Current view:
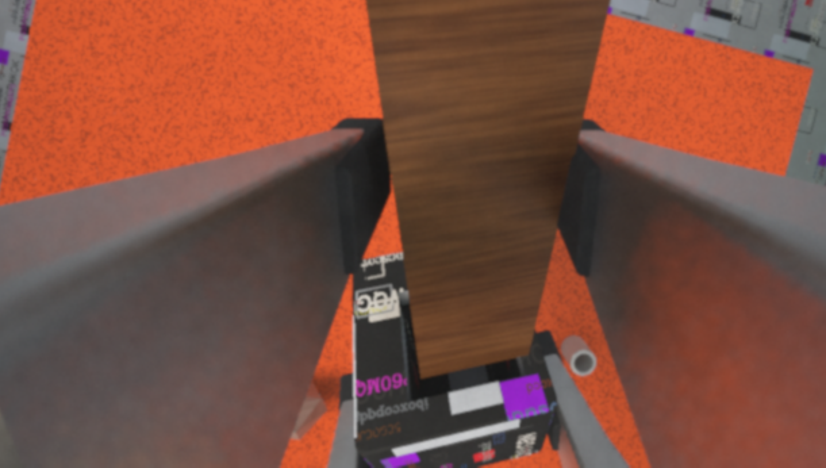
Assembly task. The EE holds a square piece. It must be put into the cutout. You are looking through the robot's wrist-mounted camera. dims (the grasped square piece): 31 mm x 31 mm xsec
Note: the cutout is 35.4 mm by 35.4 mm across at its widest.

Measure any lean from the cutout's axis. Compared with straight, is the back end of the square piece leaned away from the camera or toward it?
Away from the camera
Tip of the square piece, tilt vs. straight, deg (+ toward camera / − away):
3°
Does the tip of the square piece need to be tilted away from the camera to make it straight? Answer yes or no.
yes
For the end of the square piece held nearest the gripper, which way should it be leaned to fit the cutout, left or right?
left
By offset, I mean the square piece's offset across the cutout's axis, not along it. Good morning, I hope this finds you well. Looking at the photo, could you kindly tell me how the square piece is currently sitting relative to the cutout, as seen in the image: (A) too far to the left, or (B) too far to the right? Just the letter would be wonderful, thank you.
B
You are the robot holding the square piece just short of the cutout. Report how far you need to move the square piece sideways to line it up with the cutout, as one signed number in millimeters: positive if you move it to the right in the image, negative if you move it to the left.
-2.8 mm
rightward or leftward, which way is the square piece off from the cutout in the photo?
rightward
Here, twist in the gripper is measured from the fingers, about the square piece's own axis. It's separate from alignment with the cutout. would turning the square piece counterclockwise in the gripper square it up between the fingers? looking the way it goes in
no
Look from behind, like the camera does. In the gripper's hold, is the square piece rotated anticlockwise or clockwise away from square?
It's rotated anticlockwise by 13 degrees.
